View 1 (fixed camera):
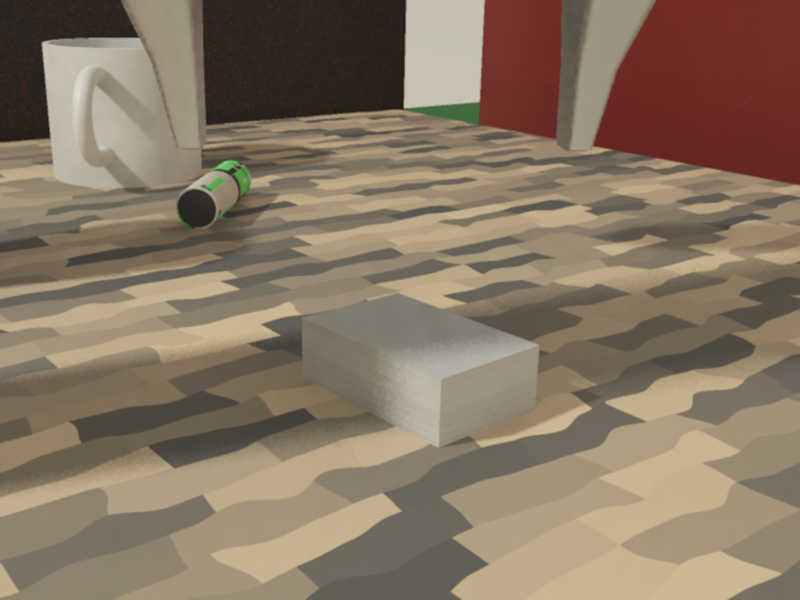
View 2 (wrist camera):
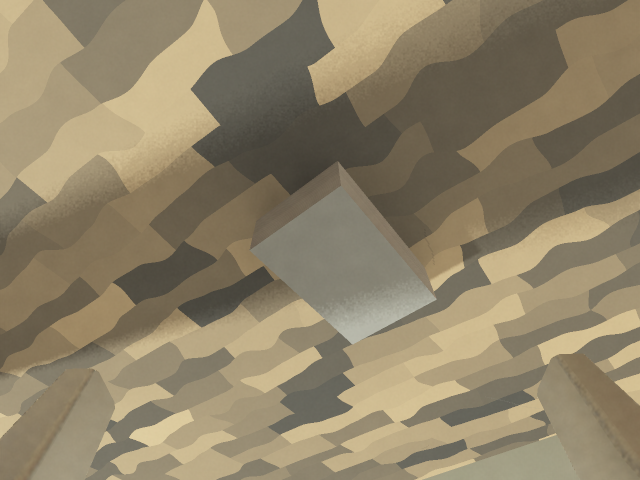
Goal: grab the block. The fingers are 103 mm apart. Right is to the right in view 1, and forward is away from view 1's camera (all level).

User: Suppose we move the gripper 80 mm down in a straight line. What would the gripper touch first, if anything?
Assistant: The table
